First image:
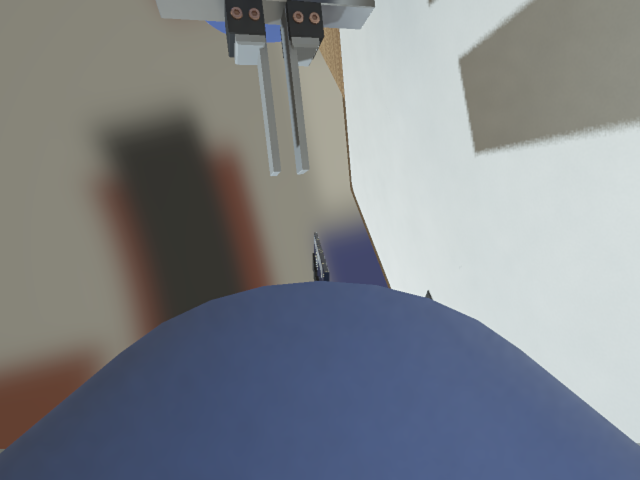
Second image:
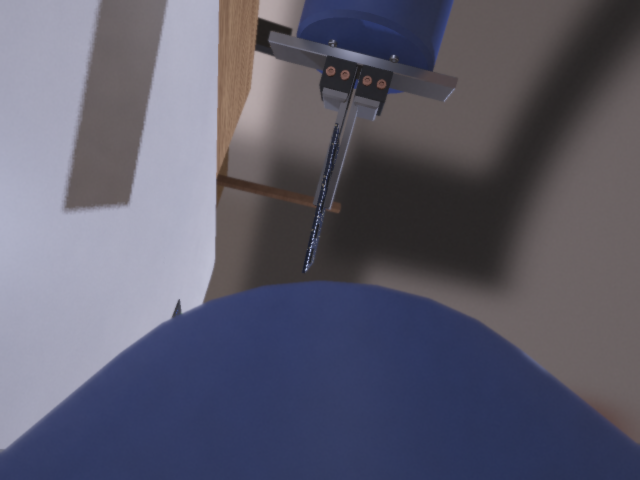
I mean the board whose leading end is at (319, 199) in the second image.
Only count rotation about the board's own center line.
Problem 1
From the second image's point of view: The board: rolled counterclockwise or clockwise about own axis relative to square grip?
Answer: counterclockwise
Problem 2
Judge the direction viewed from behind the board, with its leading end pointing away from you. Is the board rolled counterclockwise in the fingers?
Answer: no
